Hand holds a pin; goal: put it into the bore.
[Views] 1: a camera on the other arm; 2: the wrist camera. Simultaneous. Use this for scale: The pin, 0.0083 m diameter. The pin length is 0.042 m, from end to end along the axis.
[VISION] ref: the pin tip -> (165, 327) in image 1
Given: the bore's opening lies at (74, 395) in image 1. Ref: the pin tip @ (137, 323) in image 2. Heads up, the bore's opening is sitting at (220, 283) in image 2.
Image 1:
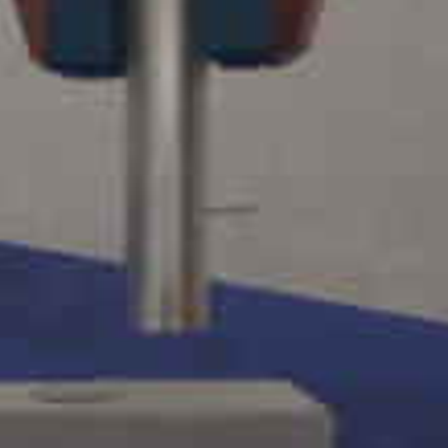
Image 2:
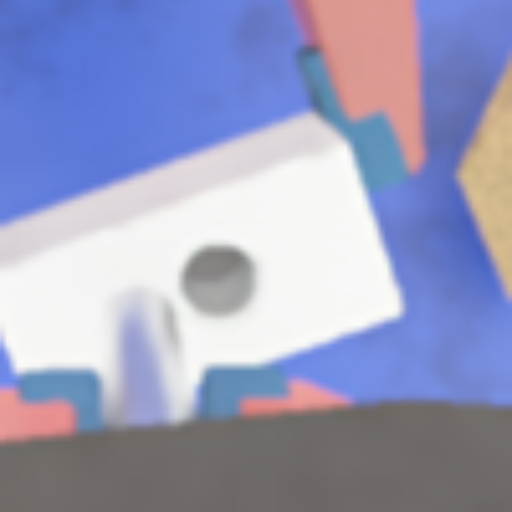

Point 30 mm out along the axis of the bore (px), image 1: (72, 104)
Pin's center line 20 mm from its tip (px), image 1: (166, 129)
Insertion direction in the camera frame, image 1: [0.02, 0.99, 0.13]
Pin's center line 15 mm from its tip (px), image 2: (144, 374)
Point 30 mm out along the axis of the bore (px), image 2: (255, 382)
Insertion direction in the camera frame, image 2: [0.04, -0.22, 0.97]
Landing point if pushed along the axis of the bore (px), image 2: (135, 302)
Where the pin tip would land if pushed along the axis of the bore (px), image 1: (165, 396)
